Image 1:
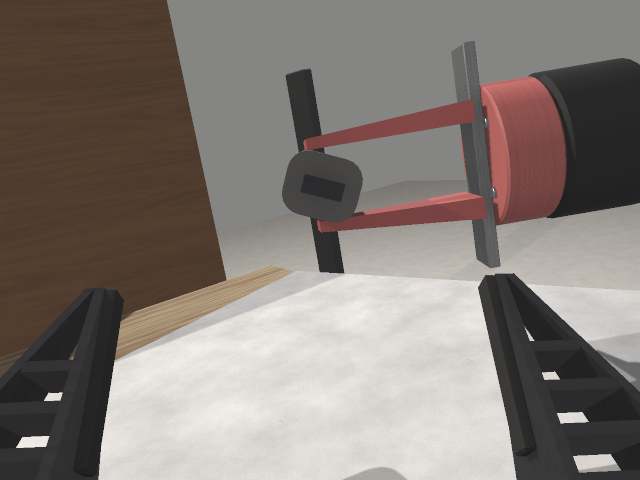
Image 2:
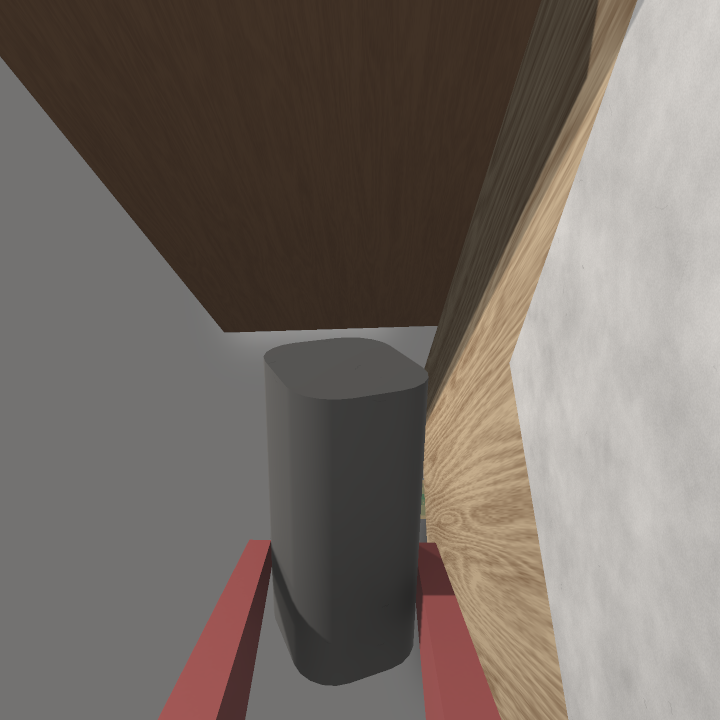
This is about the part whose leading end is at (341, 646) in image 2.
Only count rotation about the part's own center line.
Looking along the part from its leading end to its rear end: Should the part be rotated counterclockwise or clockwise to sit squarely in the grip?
Counterclockwise
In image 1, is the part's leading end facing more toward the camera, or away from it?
Toward
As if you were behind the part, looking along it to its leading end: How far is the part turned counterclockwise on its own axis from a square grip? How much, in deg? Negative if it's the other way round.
+23.8
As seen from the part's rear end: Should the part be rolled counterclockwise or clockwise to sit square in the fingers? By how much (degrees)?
23.8 degrees clockwise
